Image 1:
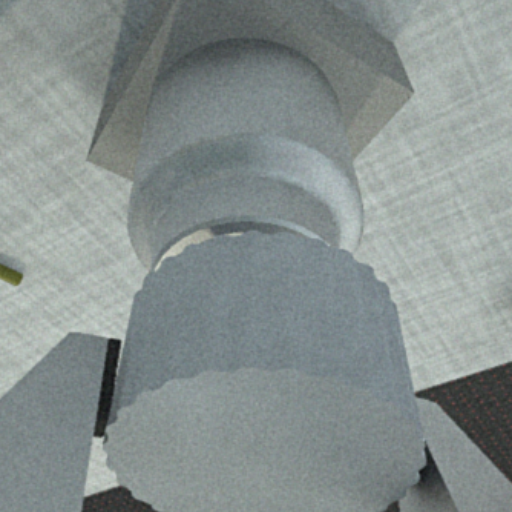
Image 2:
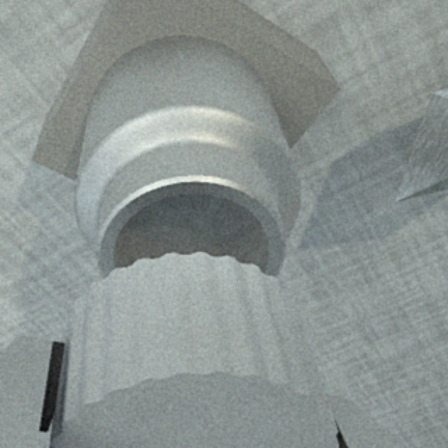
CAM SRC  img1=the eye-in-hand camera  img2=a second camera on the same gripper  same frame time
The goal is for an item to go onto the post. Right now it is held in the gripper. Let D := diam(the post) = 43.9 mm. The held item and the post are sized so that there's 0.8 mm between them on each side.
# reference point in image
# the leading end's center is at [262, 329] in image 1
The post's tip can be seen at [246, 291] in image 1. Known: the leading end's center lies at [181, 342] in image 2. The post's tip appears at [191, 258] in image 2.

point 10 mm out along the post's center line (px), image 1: [246, 326]
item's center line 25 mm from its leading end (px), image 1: [261, 450]
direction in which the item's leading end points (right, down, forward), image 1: [0.05, -0.64, 0.77]
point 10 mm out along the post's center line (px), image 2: [193, 288]
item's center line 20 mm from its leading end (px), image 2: [190, 424]
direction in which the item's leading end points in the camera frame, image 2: [-0.05, -0.62, 0.79]
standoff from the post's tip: 17.5 mm
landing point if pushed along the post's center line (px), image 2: [178, 286]
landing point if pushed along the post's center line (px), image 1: [259, 264]
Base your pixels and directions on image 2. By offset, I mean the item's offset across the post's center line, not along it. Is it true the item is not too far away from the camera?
No
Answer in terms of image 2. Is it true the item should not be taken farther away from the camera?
Yes
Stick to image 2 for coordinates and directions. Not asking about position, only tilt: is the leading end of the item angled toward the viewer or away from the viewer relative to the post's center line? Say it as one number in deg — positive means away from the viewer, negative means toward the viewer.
-1
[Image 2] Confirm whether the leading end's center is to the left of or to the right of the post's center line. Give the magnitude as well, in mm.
left, 3.4 mm
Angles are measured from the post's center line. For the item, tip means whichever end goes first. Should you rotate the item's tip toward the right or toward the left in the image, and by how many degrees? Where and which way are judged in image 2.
Toward the right, 2°
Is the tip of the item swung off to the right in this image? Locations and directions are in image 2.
No.
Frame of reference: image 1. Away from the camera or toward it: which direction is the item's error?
Toward the camera.
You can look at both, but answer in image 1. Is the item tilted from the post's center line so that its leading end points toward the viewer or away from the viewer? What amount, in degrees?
away, 1°
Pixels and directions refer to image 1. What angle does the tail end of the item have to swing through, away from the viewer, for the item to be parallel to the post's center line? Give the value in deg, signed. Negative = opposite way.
+1
